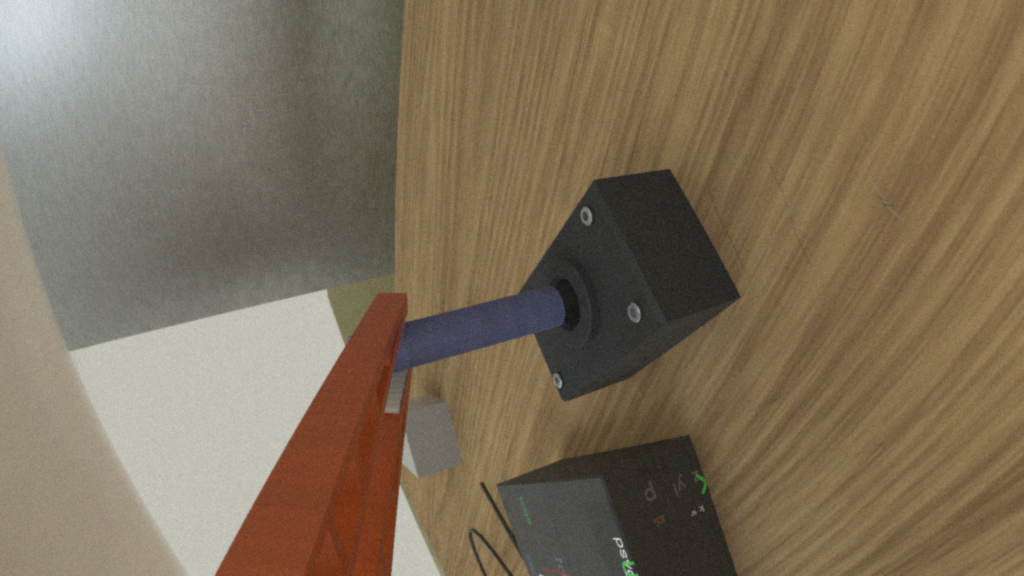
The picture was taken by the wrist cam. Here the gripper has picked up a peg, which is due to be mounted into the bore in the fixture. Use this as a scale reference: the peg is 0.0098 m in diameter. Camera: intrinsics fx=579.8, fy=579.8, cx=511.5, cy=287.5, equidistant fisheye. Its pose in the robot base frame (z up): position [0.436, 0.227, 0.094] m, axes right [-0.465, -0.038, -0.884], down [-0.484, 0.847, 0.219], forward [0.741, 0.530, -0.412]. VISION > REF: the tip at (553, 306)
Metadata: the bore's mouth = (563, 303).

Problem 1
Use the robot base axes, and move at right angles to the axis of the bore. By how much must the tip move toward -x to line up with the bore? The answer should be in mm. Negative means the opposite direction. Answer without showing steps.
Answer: 0.0

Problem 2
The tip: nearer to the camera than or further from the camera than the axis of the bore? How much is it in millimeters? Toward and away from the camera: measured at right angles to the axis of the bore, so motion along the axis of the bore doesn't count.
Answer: 0.0 mm

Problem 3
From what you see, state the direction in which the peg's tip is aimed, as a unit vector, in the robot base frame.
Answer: [0.00, 0.00, -1.00]

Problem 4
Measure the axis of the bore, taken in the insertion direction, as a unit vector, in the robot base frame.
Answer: [0.00, 0.00, -1.00]

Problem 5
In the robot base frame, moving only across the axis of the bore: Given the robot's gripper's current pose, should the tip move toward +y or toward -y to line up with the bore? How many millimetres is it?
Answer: 0.0 mm

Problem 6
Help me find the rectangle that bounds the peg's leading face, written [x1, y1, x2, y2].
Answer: [543, 286, 564, 326]

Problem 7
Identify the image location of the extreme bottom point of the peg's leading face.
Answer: (559, 326)

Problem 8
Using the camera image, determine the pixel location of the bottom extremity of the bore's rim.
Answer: (570, 326)

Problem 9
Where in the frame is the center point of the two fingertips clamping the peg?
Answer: (396, 329)

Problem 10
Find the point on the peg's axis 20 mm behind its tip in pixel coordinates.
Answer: (477, 326)

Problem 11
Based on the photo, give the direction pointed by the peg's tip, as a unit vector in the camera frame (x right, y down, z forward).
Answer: [0.88, -0.22, 0.41]

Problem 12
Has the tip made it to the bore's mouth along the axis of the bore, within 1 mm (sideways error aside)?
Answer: no

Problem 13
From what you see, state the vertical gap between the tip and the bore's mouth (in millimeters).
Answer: 2.9

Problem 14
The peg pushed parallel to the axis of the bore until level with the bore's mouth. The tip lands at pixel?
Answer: (563, 303)
